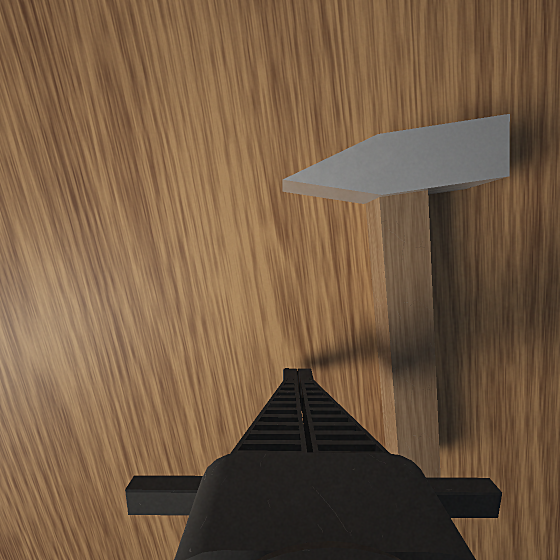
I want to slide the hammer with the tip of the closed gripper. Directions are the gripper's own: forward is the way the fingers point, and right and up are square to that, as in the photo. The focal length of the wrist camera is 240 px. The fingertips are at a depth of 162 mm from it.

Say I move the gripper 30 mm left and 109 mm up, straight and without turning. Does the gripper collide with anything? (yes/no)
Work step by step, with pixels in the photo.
Path of the gripper's tip: (297, 373) to (249, 207)
Height above the table: 8 mm to 8 mm
Nothing is in the way.
Answer: no

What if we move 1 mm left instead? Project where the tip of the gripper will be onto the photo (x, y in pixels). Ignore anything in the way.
(295, 373)
